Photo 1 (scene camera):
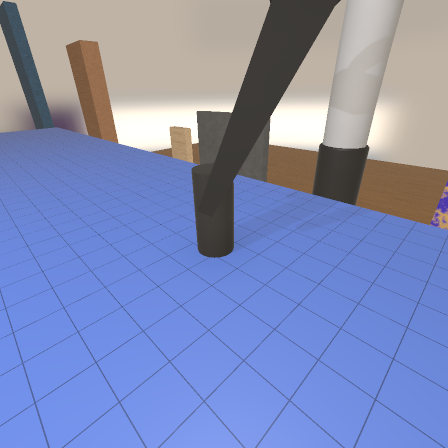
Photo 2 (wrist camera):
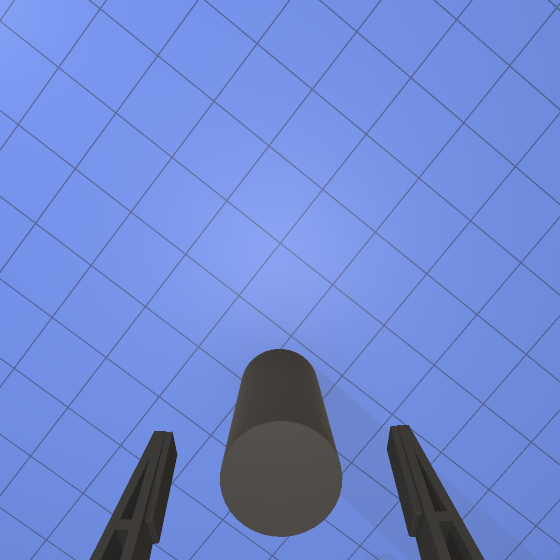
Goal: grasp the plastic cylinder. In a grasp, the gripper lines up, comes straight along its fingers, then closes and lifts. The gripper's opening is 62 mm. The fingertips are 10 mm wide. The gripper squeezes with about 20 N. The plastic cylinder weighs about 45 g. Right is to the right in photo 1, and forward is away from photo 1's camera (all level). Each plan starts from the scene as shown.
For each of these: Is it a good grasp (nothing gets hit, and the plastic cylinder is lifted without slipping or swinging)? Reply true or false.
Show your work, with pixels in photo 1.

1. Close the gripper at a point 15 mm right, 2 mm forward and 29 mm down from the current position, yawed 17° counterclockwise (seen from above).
Open fingertips: (224, 210) and (241, 245)
Their height above the table: 19 mm
Way in: clear.
The fingers overlap it by 14 mm from their tips.
They meet a corner or a slope.
That's too steep for friction to hold.
Answer: false

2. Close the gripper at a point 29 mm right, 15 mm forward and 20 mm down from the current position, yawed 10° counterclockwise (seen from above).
Open fingertips: (242, 195) and (254, 225)
Their height above the table: 29 mm
Way in: clear.
Between the pads: nothing. They close 10 mm to the side of it.
Answer: false
